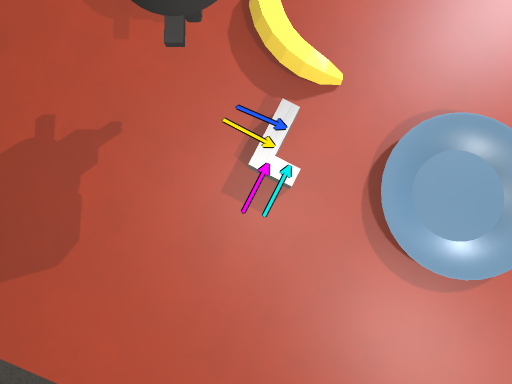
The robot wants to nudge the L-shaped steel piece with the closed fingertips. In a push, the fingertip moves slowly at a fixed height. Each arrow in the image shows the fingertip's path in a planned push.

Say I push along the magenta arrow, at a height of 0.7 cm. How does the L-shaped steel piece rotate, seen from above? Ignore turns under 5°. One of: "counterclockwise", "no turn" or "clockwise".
no turn
